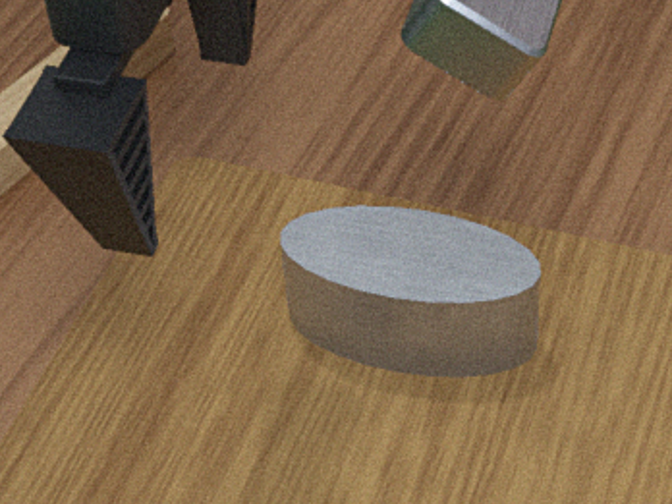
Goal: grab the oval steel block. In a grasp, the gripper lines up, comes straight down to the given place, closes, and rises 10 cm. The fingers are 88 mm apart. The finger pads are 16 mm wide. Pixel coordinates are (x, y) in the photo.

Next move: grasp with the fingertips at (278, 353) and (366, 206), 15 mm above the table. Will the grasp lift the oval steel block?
No.
